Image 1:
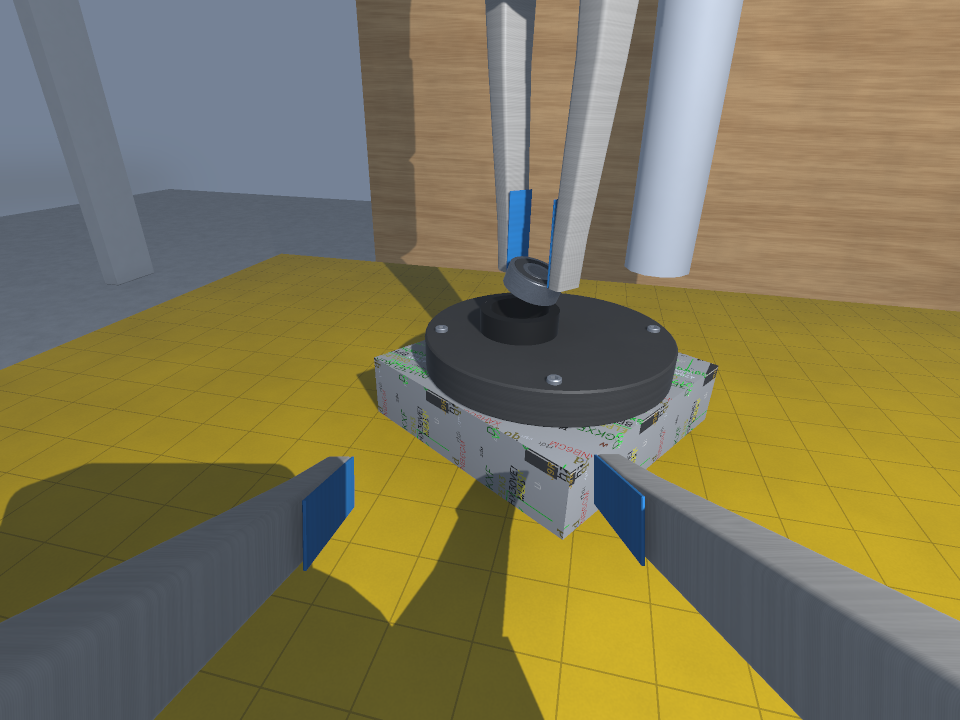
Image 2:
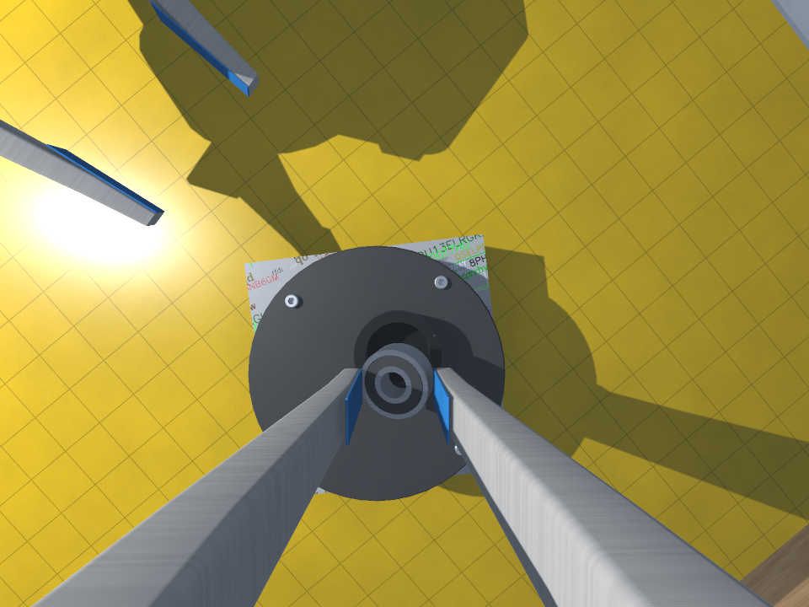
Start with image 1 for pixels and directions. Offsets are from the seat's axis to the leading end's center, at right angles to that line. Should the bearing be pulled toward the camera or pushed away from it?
pulled

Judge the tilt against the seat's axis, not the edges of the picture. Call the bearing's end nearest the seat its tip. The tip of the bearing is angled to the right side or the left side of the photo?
It is angled to the left side.

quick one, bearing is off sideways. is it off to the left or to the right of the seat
to the right

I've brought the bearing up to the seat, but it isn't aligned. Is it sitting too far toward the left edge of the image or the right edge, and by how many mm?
The right edge, 4 mm

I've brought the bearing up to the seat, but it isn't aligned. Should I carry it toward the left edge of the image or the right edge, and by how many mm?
The left edge, 4 mm

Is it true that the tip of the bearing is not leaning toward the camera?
Yes

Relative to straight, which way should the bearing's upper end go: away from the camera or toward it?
Its upper end should go away from the camera.
